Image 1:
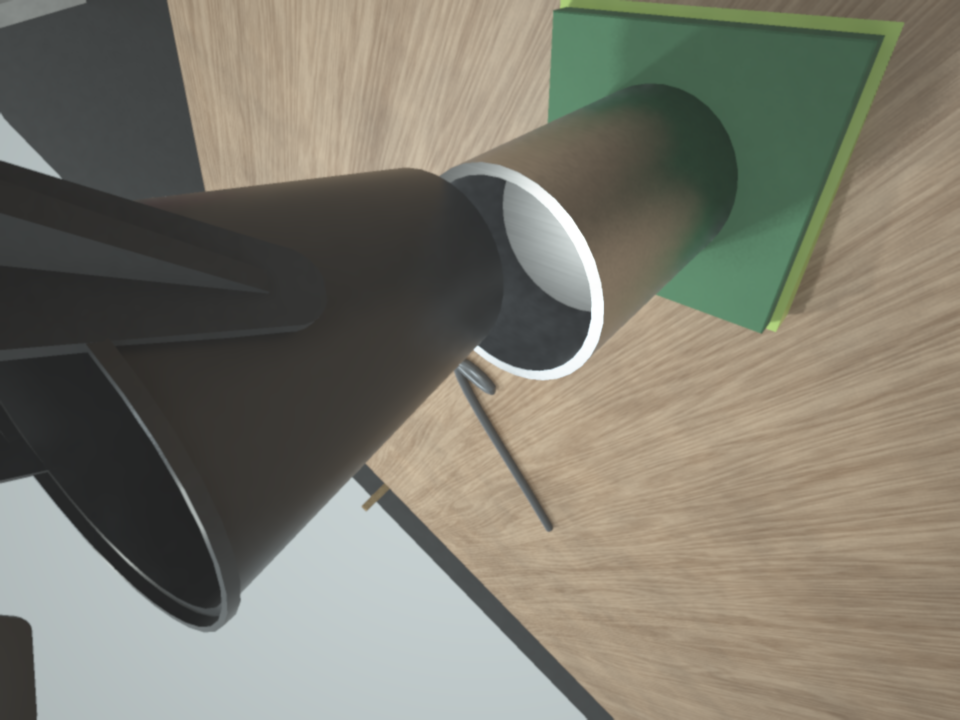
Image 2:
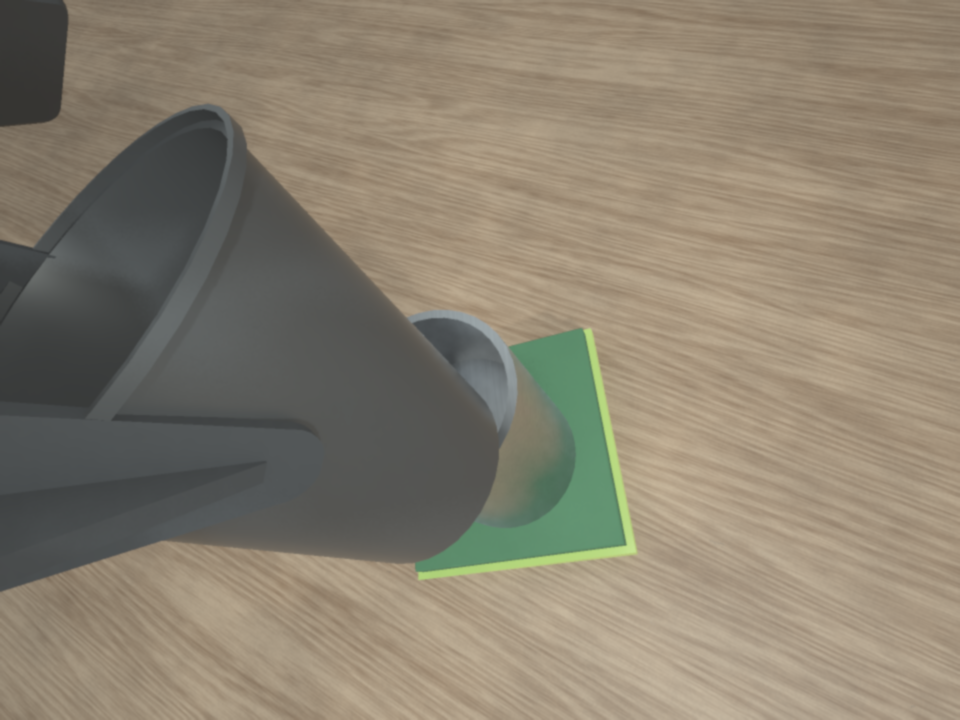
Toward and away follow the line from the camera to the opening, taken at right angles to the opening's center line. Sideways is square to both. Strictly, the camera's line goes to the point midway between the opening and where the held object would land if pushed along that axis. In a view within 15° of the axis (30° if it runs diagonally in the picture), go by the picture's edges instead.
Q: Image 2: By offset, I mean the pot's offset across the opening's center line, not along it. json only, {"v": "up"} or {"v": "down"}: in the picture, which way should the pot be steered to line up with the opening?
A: {"v": "up"}
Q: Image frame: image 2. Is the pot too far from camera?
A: No
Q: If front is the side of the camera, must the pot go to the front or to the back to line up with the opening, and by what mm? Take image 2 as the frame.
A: To the back, 12.1 mm.
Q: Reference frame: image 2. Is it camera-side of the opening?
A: Yes.
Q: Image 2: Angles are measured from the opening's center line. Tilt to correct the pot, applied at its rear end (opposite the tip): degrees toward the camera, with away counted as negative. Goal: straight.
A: 11.8°
